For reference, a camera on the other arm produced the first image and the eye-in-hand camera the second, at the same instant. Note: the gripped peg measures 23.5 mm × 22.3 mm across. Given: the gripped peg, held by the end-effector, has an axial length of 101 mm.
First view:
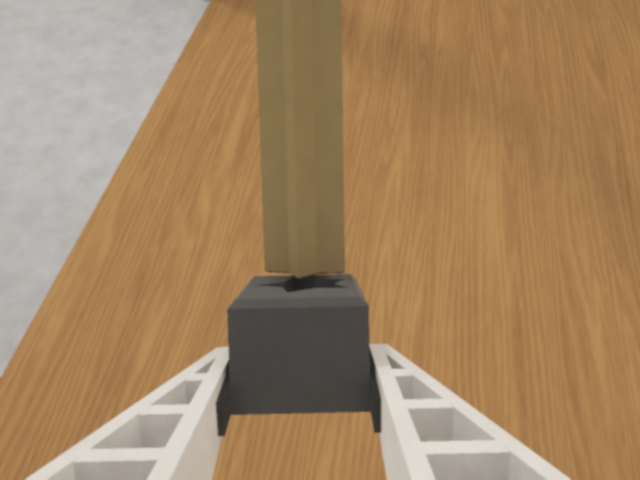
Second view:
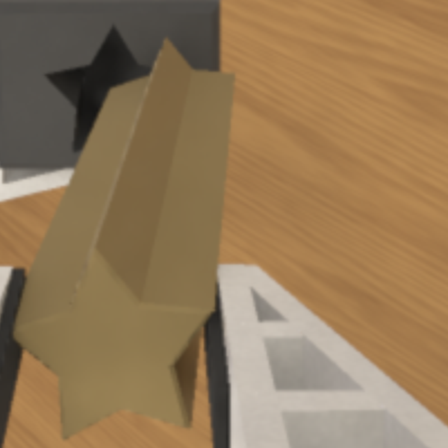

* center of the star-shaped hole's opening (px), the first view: [305, 284]
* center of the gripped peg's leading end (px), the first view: [306, 270]
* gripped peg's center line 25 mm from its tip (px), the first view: [304, 184]
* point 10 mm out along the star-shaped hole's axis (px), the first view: [305, 247]
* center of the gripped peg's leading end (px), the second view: [175, 99]
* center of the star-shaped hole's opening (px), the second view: [114, 96]
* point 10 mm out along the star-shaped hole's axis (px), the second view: [112, 111]
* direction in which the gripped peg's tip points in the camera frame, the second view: [0.08, -0.21, 0.97]
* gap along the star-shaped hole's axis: 2.3 mm
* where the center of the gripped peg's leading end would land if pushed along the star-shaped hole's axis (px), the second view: [175, 96]
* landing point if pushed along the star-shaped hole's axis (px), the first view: [307, 278]
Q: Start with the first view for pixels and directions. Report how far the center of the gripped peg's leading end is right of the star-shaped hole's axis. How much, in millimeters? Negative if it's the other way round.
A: 0.3
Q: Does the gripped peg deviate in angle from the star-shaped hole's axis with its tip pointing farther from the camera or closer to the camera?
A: farther
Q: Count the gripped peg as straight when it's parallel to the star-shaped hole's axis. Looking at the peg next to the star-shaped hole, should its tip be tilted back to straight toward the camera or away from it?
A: Its tip should be tilted back toward the camera.
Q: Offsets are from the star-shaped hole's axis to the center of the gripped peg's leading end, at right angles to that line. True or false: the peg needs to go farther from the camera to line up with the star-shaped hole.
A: False
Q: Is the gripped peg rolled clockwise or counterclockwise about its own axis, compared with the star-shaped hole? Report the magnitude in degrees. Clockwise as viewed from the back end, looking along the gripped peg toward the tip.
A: 8° counterclockwise
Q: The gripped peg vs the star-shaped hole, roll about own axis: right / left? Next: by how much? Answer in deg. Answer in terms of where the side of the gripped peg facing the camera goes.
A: 8° right
